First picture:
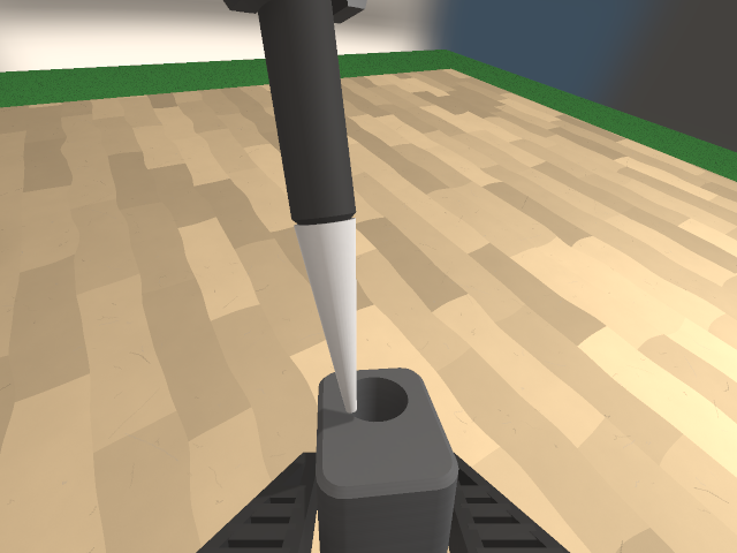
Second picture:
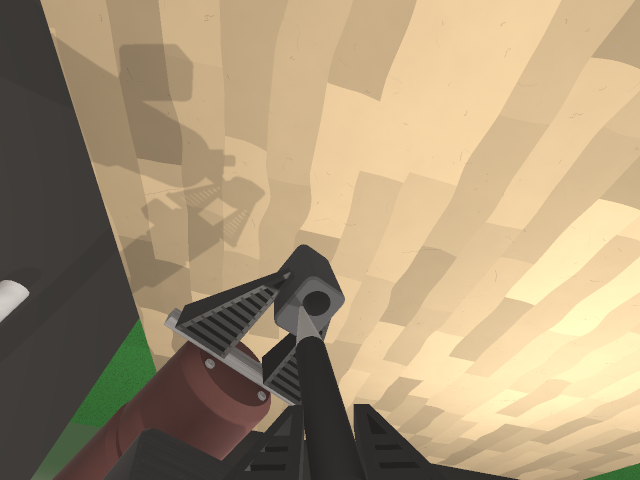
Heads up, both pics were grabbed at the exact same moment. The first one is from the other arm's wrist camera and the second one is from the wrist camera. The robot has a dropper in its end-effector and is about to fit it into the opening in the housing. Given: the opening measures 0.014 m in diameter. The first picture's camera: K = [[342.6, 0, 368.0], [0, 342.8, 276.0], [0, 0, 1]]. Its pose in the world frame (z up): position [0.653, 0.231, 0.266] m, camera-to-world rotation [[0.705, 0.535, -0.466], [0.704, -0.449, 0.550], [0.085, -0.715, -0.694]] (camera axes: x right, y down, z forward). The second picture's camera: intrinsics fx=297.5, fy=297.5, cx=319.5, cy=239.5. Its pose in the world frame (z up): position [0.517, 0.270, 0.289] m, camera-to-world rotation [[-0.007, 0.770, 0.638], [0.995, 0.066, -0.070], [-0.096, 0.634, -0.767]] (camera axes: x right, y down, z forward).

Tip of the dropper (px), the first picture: (351, 409)
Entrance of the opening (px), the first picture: (375, 397)
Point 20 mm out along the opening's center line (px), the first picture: (377, 312)
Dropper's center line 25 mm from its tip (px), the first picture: (334, 286)
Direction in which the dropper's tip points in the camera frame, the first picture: [0.11, 0.97, 0.24]
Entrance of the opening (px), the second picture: (316, 303)
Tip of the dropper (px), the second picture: (301, 308)
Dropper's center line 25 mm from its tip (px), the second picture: (307, 333)
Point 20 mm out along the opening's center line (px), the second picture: (323, 328)
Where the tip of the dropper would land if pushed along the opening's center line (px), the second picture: (301, 306)
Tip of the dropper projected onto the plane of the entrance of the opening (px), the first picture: (351, 417)

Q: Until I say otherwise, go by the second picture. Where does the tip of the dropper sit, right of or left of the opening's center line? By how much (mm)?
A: 7.5 mm left

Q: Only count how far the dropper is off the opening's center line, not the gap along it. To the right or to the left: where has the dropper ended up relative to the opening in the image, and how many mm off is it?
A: To the left, 7.5 mm

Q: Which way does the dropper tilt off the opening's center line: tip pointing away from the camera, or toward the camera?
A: Away

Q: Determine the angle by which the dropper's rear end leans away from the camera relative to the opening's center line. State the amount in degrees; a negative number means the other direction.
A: -9

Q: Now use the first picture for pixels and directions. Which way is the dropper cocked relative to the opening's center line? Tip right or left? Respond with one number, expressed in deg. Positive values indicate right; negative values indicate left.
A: +7
